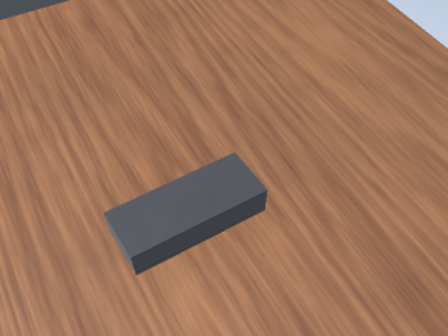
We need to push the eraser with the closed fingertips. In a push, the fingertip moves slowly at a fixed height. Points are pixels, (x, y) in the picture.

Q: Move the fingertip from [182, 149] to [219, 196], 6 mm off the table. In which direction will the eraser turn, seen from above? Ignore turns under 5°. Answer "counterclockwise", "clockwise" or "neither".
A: clockwise
